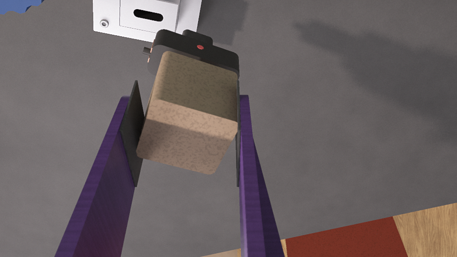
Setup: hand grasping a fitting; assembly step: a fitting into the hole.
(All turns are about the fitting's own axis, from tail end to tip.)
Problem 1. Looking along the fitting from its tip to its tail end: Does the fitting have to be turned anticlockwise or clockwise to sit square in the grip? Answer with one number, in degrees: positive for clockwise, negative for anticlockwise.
21
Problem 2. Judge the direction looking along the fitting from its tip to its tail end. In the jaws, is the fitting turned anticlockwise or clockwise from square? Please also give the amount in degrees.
anticlockwise, 21°
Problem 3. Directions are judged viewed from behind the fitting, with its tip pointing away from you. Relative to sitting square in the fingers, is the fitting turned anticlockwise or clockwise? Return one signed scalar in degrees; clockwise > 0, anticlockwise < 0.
21
